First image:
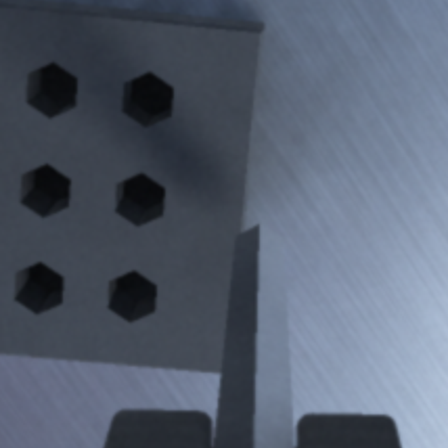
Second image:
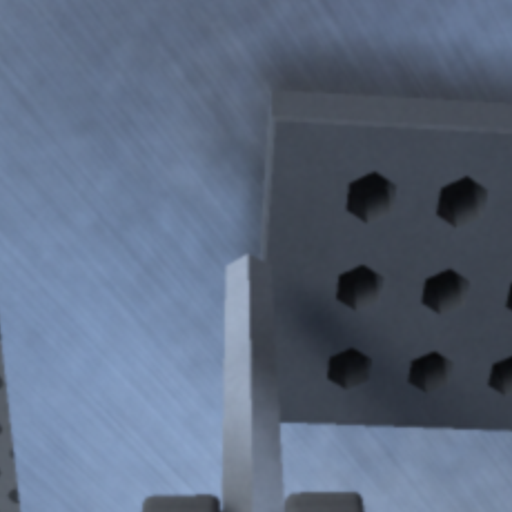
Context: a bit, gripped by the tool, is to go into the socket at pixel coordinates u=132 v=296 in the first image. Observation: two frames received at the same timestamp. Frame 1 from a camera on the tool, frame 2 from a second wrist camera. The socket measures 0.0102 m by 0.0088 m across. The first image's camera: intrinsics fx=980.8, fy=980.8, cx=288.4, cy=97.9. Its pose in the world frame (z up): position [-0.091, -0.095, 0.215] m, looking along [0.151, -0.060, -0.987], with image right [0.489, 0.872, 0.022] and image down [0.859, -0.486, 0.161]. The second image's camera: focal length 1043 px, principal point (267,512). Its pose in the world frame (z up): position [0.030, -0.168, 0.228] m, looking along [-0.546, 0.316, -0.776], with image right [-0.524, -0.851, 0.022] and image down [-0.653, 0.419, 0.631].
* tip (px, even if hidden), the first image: (259,249)
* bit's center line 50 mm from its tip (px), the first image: (255,375)
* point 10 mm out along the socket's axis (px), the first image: (124,317)
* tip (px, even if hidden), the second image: (248,276)
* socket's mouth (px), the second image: (371,197)
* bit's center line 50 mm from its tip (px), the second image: (251,429)
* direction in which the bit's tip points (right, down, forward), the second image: [-0.02, -0.63, 0.78]
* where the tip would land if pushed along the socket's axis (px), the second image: (248,259)
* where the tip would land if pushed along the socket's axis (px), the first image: (259,237)
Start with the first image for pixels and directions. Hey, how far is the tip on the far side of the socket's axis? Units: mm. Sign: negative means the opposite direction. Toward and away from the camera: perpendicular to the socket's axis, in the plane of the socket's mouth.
-16
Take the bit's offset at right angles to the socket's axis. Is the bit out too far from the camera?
No
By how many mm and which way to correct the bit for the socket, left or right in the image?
20 mm left
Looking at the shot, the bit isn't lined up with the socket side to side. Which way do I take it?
Left
